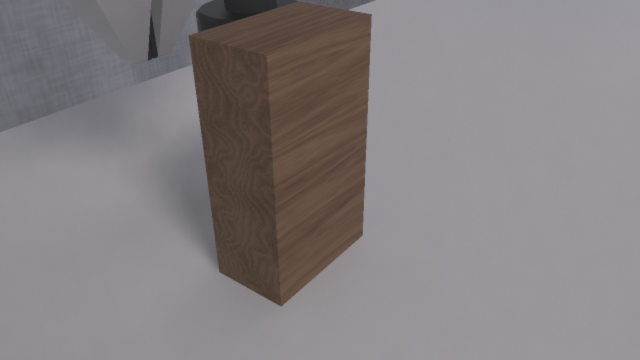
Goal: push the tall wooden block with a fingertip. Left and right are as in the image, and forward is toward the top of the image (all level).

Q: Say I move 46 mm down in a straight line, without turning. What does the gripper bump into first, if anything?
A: Nothing
